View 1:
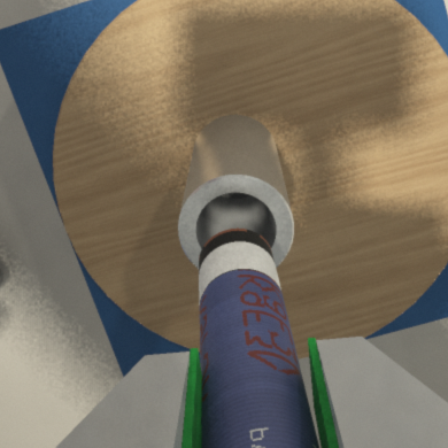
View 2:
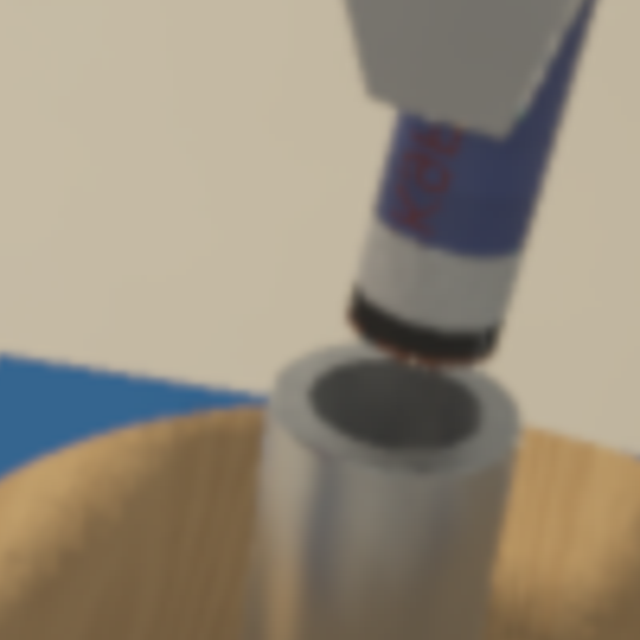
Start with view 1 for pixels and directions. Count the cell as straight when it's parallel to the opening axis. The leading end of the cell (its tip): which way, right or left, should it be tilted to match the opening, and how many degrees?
Right, 5°

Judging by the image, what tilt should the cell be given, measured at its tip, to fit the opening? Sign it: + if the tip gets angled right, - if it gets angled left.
5°

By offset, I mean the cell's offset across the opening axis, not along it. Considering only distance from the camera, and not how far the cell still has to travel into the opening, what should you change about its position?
Move it closer to the camera

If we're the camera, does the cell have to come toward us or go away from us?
toward us

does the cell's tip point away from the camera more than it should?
no

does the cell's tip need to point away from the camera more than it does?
yes
